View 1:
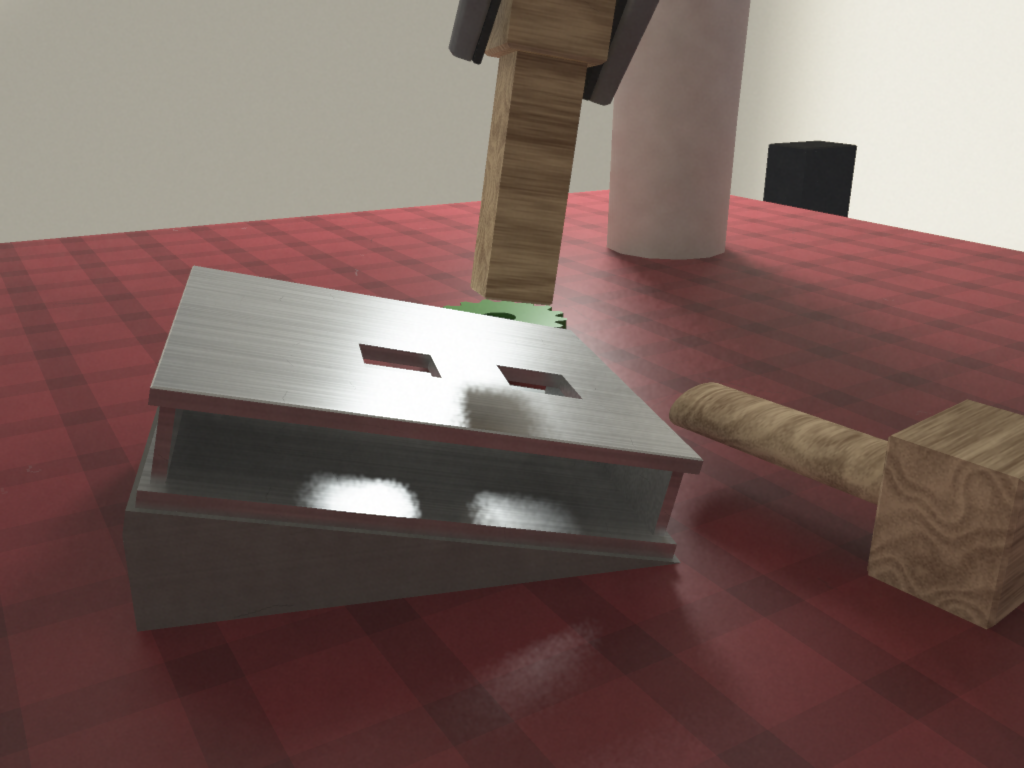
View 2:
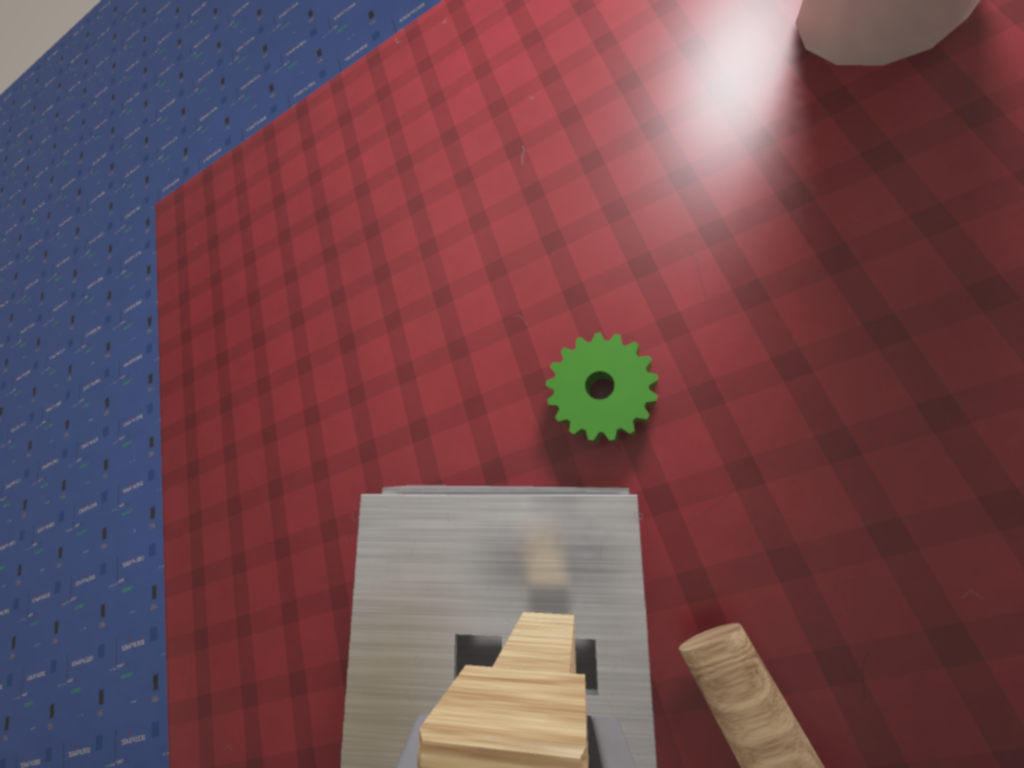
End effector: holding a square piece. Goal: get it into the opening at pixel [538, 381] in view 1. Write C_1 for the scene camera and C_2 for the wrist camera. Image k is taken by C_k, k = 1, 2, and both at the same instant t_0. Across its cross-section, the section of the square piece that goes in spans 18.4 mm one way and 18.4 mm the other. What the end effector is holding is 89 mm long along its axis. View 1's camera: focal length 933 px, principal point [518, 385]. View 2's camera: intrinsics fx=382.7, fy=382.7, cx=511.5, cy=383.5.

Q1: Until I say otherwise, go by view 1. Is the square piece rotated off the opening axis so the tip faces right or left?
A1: right

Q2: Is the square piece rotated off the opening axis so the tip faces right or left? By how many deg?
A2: 6° right

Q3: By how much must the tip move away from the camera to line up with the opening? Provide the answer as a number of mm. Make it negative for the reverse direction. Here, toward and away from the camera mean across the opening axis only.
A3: -11.7

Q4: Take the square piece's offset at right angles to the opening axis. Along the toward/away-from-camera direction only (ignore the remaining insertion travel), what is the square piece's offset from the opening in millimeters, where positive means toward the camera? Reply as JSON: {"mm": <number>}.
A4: {"mm": -11.7}

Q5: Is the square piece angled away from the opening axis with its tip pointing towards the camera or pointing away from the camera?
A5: towards
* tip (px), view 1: [510, 297]
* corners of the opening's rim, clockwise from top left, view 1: [495, 364], [561, 374], [583, 399], [512, 388]
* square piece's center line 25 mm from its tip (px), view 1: [522, 204]
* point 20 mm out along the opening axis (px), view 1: [556, 309]
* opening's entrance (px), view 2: [572, 666]
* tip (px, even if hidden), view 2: [549, 642]
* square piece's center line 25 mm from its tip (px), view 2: [542, 670]
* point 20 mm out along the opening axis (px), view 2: [575, 695]
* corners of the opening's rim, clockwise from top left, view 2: [546, 637], [595, 639], [598, 695], [547, 693]
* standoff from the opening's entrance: 17.8 mm
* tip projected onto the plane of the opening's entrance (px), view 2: [549, 622]
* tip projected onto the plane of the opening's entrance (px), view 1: [495, 358]

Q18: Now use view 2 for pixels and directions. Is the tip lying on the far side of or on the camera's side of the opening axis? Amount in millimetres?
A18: 15.3 mm to the camera's side

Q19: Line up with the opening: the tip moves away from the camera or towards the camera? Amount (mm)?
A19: 15.3 mm away

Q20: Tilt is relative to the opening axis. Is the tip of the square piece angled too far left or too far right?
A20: Too far right
